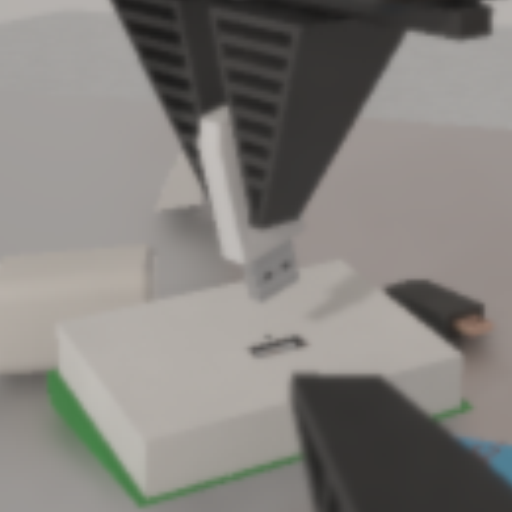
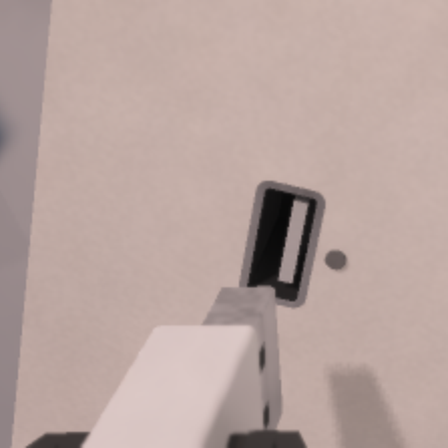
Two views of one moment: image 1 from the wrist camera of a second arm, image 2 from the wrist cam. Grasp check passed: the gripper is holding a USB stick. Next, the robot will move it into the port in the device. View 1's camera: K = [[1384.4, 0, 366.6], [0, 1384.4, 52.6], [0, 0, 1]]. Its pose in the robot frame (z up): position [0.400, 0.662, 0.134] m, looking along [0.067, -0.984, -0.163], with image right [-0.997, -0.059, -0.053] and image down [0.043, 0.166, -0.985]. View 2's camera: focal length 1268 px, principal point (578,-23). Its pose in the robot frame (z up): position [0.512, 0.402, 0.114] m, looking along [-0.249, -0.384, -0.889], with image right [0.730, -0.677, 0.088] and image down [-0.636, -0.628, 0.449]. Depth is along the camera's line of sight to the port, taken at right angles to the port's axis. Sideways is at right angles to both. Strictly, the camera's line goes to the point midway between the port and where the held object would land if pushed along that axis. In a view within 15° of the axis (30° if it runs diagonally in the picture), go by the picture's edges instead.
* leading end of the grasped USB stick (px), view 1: (275,289)
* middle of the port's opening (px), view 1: (277,346)
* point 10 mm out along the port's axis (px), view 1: (277,307)
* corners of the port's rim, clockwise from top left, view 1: (248,348), (297,336), (306,345), (257,357)
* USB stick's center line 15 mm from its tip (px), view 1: (262,232)
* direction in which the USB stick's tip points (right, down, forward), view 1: [0.16, 0.92, 0.36]
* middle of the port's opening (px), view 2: (281,245)
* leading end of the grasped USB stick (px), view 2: (252,350)
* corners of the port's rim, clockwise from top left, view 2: (265,186), (318,199), (296,302), (246,290)
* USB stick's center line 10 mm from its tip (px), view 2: (221,419)
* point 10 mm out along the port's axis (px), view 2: (252,315)
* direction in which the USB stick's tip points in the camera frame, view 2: [-0.01, -0.25, 0.97]
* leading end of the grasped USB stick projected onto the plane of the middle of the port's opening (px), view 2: (293,248)
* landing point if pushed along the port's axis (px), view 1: (275,344)
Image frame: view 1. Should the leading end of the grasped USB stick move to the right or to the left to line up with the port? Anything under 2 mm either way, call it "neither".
neither
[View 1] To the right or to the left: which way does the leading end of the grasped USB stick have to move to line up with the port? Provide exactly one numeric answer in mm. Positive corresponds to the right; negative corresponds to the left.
0.5
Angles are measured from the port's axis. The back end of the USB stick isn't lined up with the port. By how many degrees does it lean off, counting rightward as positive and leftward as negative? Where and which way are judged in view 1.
-10.1°
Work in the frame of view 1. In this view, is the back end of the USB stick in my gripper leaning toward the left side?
Yes
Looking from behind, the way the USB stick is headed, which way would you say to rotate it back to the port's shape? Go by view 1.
Clockwise.
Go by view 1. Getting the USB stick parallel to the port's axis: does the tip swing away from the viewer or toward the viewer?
toward
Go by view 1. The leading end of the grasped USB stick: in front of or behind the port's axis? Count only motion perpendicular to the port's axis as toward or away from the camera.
behind
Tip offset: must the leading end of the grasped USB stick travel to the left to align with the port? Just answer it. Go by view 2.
yes
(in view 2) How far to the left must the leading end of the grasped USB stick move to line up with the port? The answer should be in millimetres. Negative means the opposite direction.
1.1
